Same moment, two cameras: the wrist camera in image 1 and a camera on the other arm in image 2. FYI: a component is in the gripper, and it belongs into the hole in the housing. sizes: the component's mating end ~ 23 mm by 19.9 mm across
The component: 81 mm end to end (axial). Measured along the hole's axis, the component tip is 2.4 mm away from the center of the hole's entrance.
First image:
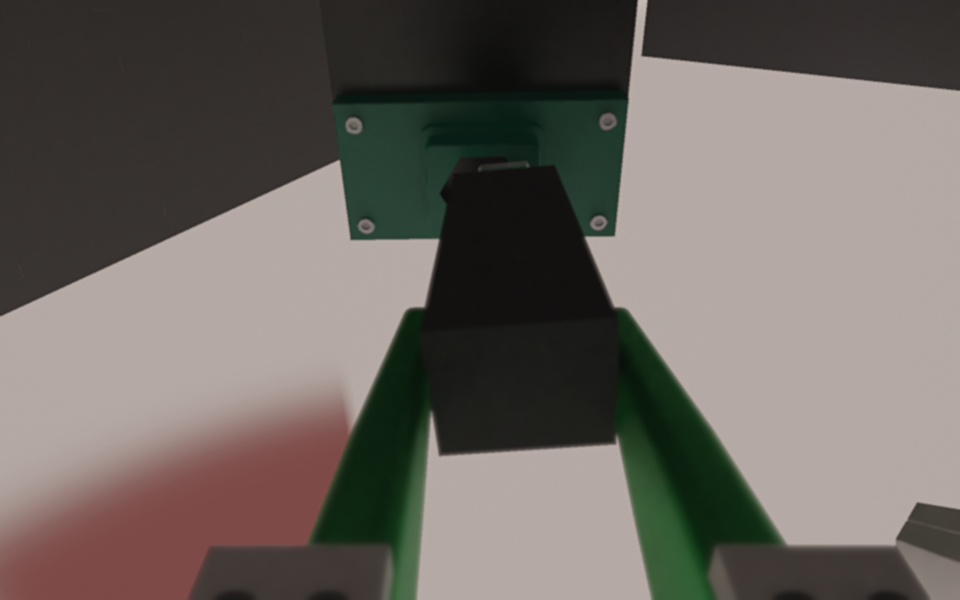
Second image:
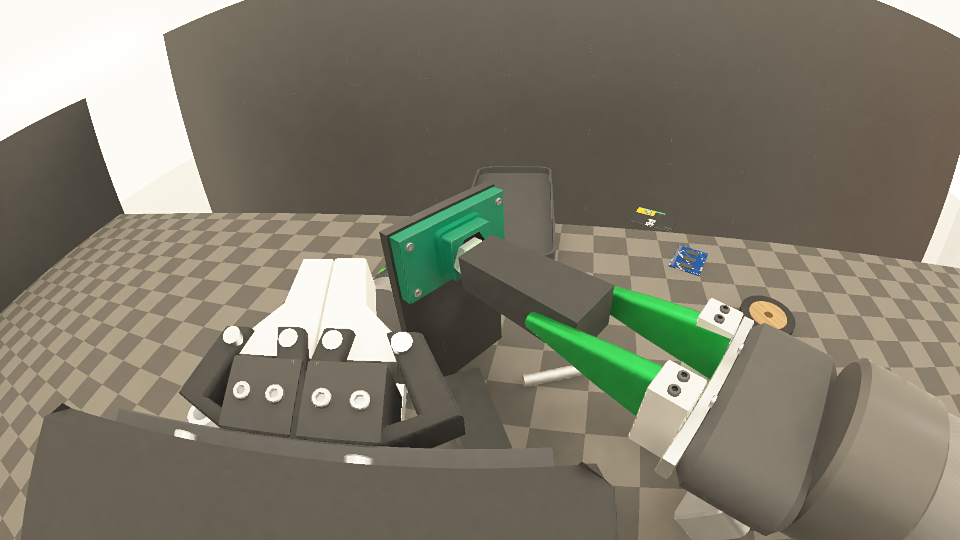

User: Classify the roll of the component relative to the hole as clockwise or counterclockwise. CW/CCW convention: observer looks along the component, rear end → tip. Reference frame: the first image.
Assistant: counterclockwise
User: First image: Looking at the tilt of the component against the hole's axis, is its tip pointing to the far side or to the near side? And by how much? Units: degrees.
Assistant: 2° to the far side
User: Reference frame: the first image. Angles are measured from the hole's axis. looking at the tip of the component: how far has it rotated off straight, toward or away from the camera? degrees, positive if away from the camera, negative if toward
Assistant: +2°
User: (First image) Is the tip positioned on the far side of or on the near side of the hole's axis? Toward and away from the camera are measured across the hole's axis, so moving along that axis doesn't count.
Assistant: far side
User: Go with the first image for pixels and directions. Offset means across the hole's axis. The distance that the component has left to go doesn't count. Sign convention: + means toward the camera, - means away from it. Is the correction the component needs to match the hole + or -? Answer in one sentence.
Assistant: The correction is +.
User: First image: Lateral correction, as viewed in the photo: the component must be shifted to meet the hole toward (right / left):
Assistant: Left
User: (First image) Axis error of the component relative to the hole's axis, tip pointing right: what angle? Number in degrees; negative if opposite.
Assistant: 0
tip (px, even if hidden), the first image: (505,198)
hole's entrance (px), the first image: (483,193)
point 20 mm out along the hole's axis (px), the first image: (483,226)
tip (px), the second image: (468,256)
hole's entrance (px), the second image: (473,251)
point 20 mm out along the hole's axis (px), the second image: (499,263)
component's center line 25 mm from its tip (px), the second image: (502,274)
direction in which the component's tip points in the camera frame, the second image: [-0.70, -0.39, 0.59]
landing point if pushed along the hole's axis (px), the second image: (465,255)
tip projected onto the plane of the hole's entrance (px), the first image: (505,194)
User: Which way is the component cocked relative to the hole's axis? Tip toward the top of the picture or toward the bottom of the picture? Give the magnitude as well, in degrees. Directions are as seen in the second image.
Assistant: 1° up
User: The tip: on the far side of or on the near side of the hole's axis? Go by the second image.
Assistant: near side
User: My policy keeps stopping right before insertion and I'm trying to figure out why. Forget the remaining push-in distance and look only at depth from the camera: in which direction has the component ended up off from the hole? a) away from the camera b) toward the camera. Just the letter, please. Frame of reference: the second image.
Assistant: b
